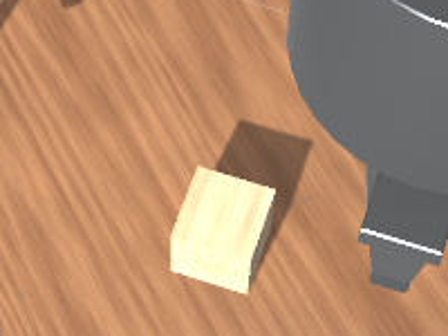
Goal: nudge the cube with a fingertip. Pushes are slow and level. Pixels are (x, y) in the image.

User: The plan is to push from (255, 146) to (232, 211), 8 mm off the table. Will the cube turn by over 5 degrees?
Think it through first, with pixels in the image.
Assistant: In the image, it goes mostly down.
The center of mass is at (222, 230). Projected to the push's height, it's at (222, 236).
The push's line passes through the center of mass.
Pushing down, through the center of mass, slides it with almost no turn.
Answer: No
